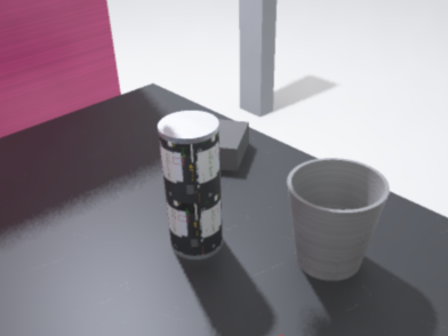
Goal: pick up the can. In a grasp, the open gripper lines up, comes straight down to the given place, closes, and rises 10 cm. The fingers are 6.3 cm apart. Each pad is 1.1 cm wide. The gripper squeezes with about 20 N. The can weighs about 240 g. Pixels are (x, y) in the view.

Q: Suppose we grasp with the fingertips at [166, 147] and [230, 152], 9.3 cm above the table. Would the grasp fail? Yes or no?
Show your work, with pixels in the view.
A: Way in: clear.
The fingers overlap it by 4.1 cm from their tips.
They meet a corner or a slope.
That's too steep for friction to hold.
Answer: Yes
